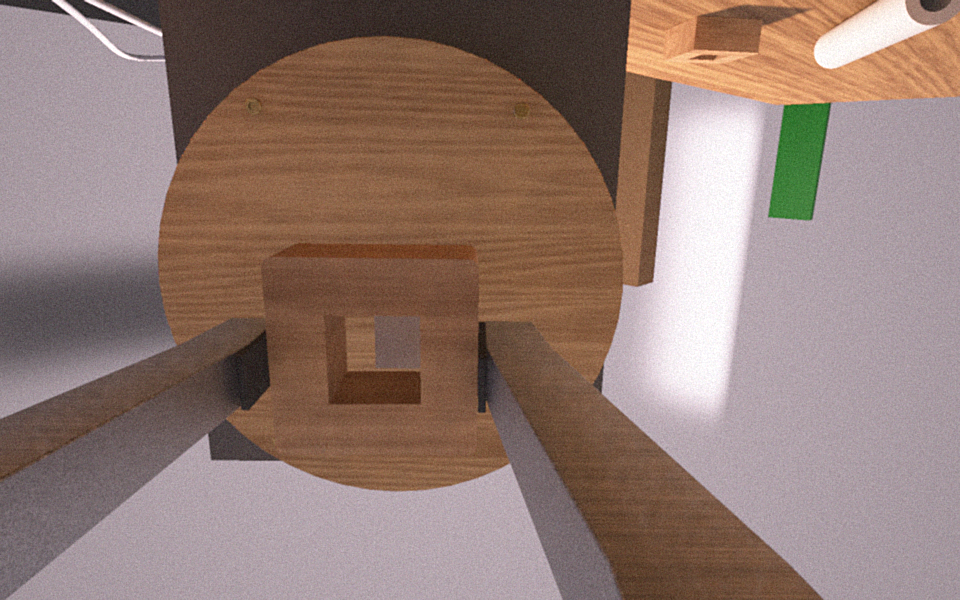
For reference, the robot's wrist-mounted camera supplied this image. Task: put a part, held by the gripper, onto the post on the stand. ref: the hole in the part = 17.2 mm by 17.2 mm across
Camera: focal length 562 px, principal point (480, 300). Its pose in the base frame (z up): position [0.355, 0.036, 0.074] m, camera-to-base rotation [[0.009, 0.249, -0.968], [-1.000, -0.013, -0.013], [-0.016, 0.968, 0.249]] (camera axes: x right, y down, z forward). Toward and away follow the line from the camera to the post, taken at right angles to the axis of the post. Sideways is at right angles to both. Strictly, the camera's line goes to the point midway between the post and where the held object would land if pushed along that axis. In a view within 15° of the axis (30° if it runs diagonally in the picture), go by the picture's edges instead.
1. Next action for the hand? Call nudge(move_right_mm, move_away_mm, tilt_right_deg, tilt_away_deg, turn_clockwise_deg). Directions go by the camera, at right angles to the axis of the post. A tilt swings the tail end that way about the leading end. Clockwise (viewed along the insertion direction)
nudge(4.1, 4.2, -1, 1, 0)
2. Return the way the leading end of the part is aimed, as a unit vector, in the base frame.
[-1.00, 0.01, 0.01]
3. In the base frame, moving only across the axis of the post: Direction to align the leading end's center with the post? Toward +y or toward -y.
-y
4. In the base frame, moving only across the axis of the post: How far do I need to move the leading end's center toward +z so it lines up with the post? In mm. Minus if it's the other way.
5
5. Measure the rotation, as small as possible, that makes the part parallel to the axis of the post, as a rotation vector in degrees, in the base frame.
[0, 0, 1]
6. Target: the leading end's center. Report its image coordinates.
(386, 333)
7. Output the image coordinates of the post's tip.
(402, 342)
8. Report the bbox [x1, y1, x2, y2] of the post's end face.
[374, 315, 430, 368]
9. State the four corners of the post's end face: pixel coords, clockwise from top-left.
(374, 315), (429, 316), (430, 368), (375, 368)
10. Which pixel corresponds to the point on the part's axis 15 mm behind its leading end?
(375, 357)
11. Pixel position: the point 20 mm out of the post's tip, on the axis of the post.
(389, 375)
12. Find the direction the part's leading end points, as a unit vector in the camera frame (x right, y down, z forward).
[-0.02, -0.24, 0.97]
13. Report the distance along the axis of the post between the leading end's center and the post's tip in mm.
10 mm
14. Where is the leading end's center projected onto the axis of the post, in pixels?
(396, 357)
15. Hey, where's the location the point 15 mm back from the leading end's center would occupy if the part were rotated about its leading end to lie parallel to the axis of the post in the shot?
(374, 357)
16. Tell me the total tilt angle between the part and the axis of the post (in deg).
1°
